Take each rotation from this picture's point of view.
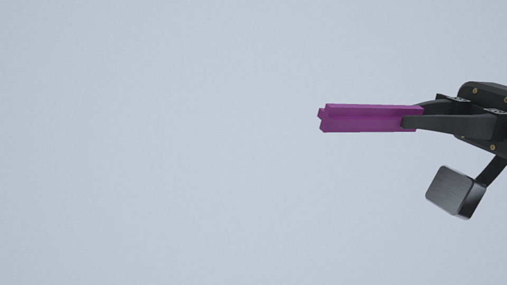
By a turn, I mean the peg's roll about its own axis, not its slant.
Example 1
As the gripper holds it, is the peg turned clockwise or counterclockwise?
Clockwise
